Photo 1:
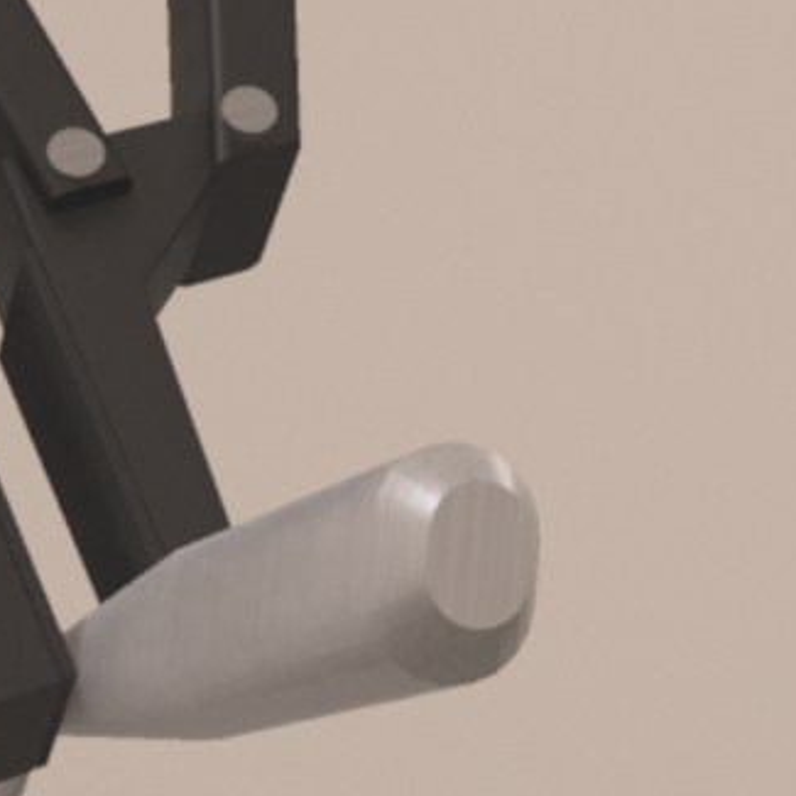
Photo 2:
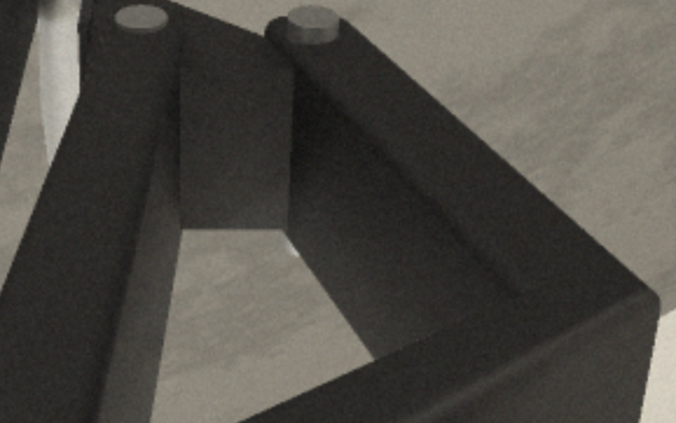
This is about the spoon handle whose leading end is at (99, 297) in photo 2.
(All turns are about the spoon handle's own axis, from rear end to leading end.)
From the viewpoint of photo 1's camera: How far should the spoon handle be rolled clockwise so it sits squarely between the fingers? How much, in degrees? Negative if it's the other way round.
-24
